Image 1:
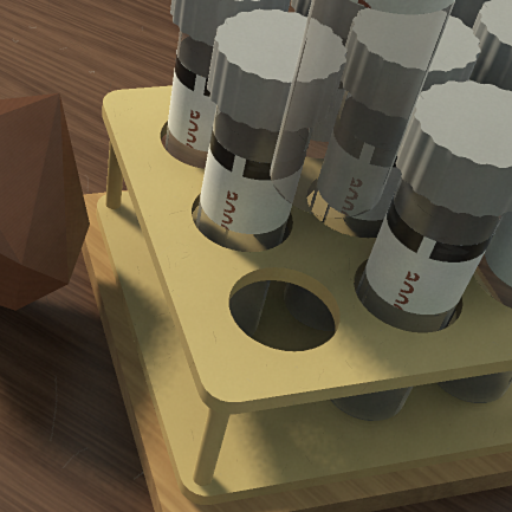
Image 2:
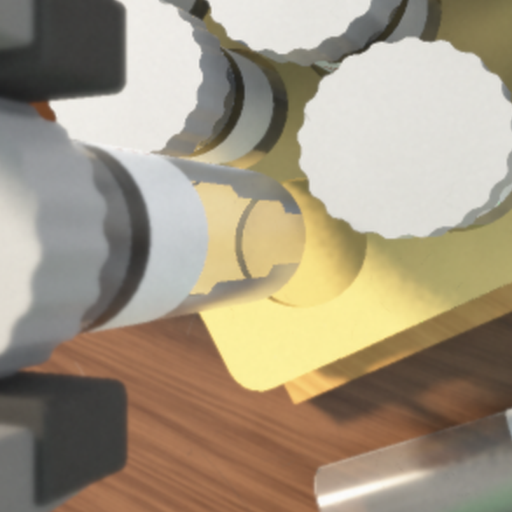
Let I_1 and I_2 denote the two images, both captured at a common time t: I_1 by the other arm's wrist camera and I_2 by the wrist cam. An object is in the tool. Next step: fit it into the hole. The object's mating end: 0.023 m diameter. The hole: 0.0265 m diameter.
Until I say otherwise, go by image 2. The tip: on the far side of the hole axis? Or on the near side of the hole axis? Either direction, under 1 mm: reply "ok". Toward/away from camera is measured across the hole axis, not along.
ok
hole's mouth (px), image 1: [284, 307]
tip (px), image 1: [324, 183]
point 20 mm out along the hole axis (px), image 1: [303, 247]
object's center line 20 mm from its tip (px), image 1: [350, 101]
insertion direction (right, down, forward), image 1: [-0.07, 0.65, 0.75]
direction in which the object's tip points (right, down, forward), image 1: [-0.07, 0.65, 0.75]
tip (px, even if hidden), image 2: [238, 236]
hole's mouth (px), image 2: [298, 243]
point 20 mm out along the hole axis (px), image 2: [267, 243]
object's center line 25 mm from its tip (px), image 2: [182, 237]
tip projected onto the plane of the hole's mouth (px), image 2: [300, 236]
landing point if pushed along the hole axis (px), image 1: [287, 304]
